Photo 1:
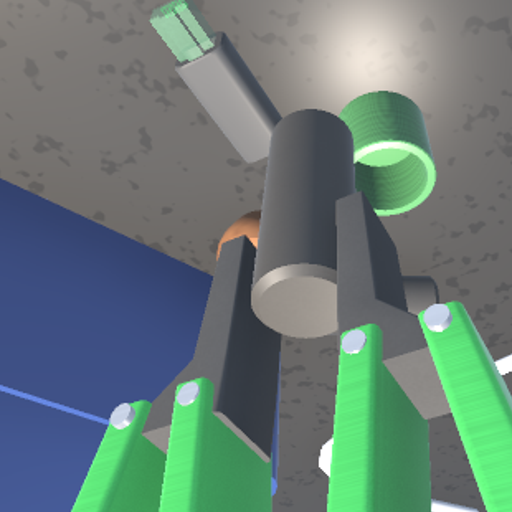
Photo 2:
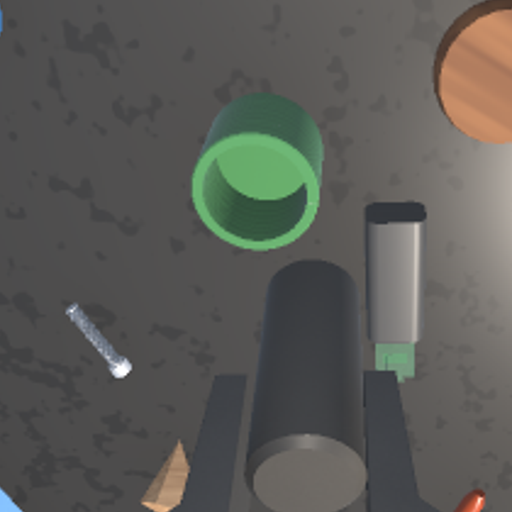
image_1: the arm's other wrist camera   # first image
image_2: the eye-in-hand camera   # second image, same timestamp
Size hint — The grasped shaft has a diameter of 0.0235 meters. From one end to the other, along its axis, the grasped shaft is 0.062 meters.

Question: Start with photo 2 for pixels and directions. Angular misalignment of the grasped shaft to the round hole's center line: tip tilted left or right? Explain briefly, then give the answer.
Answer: Tip at (313, 294)
50 mm back along its center line: (307, 437)
If it were straight, that would be at (300, 430)
The difference has a component of 7.6 px right
At about 4.96 px/mm, that's 7.6 / 4.96 = 1.5 mm
Its tail end leans asin(1.5 / 50) = 2° that way, so its tip points left
So: Left
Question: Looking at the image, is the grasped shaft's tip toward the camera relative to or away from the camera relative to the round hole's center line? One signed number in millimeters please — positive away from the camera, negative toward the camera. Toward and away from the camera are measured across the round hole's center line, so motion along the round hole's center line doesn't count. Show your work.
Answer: Photo 2: tip at (313, 294), round hole at (254, 194)
Photo 1: tip at (312, 140), round hole at (387, 180)
Let g be the gap along the axis, d the offset away from photo 2's camera, and s the offset to the right in photo 2
s ≈ 17.7 mm
In photo 2 it looks 20.2 mm out along the axis: 0.45 g + 0.89 d - 0.09 s = 20.2
In photo 1 it looks -14.4 mm out along the axis: 0.65 g - 0.76 d + 0.06 s = -14.4
Solving: g = 3.0 mm, d = 22.9 mm
So: 22.9
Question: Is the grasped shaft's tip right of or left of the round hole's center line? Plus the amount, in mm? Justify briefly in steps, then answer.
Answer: Tip at (313, 294), round hole at (254, 194)
Gap along the axis ≈ 3.1 mm
Pushed straight in, it lands at (313, 287)
Its miss has a component of 72.2 px right
Scale that way ≈ 4.09 px/mm
Offset = 72.2 / 4.09 = 17.7 mm
So: Right, 17.7 mm
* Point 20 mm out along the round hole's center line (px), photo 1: (394, 225)
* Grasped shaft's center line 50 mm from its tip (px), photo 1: (306, 267)
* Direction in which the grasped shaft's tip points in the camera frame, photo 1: [-0.02, -0.63, 0.78]
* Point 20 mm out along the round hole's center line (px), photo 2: (244, 236)
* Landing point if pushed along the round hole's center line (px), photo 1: (312, 134)
